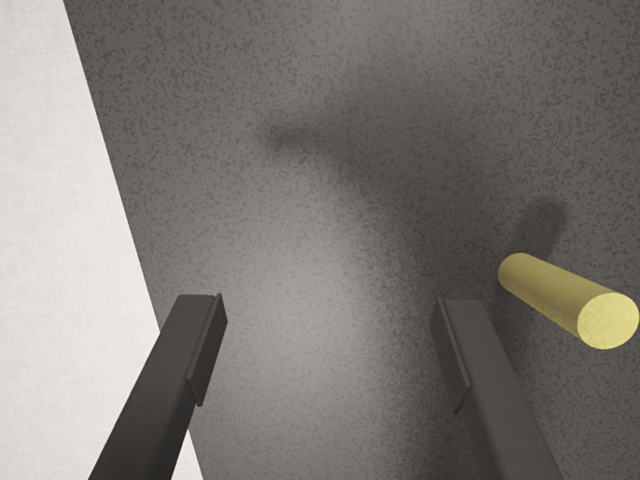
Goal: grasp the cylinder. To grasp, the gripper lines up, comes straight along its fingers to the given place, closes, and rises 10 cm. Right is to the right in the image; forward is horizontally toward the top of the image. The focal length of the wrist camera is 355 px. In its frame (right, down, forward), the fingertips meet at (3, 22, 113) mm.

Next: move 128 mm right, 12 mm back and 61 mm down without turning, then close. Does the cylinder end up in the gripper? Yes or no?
Yes
